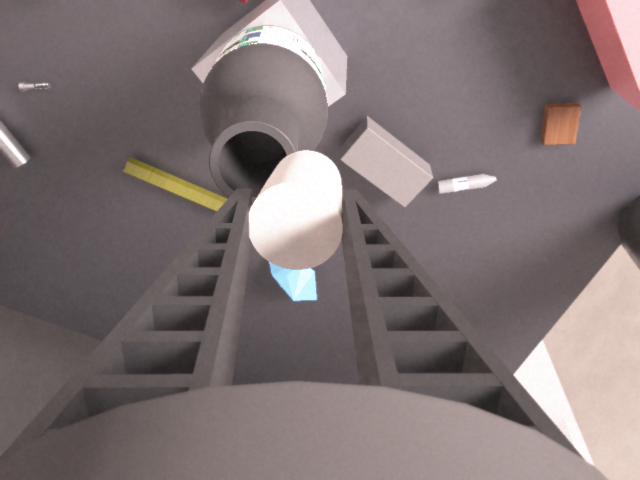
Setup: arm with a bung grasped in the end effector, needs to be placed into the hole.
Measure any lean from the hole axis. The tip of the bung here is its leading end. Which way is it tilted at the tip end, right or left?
right
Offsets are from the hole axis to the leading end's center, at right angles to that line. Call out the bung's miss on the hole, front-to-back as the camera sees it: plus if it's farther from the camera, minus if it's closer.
-2 mm
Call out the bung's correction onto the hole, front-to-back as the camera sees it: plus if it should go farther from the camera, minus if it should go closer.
+2 mm
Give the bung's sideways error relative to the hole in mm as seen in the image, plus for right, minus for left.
+18 mm
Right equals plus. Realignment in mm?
-18 mm
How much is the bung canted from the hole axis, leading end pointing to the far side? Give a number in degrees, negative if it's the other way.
2
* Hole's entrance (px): (253, 164)
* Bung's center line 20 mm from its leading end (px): (300, 206)
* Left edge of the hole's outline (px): (218, 161)
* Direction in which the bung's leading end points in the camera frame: [0.07, -0.41, 0.91]
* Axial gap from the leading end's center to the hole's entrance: 19 mm
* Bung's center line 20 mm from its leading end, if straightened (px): (307, 209)
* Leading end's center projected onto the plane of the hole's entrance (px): (306, 163)
